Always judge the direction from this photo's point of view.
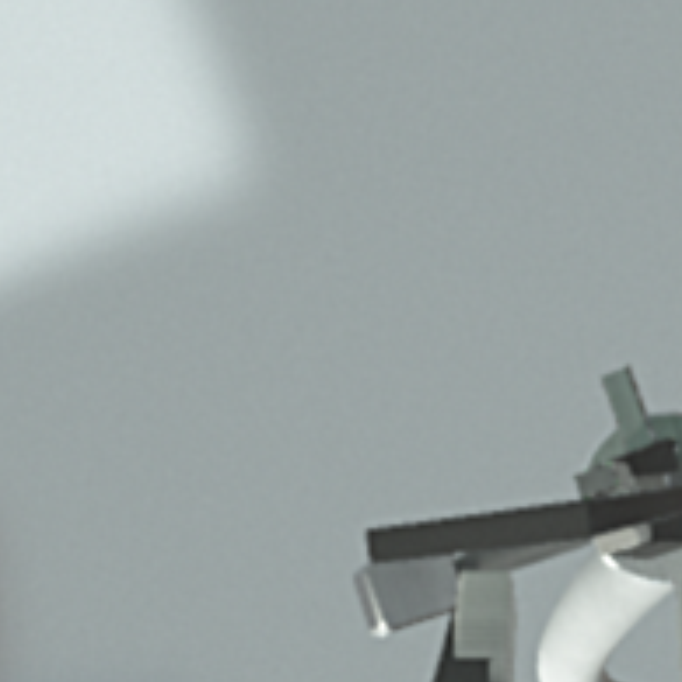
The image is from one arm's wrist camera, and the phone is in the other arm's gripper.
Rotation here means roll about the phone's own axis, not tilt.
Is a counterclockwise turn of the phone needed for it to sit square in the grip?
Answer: Yes
